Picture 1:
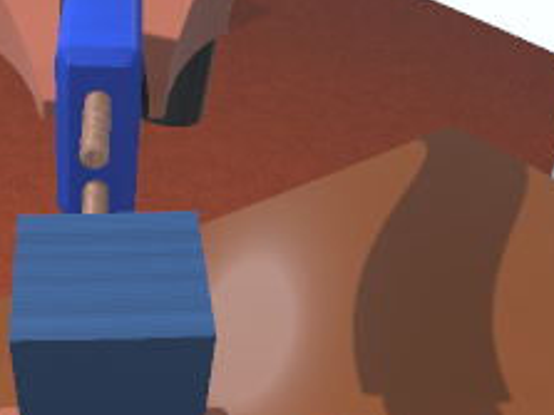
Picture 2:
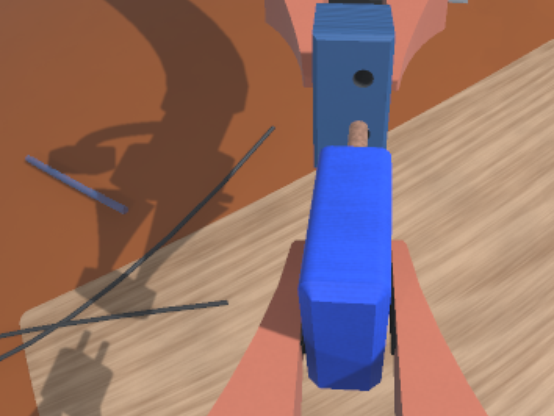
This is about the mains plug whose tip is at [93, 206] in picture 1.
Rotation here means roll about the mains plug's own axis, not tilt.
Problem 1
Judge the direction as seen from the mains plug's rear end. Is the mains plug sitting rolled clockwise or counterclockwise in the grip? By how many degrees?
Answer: 0°
